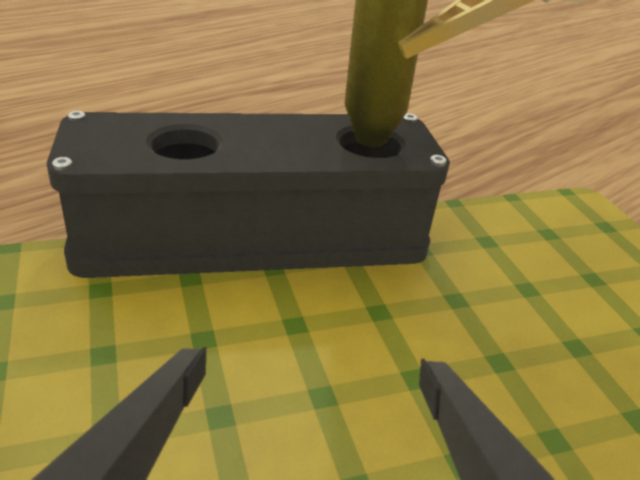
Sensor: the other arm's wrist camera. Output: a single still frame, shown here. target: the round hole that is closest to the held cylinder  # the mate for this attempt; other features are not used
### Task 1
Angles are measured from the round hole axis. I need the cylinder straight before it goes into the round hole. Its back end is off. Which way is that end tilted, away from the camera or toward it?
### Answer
Toward the camera.

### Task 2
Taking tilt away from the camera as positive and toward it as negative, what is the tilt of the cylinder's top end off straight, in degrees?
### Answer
-3.6°
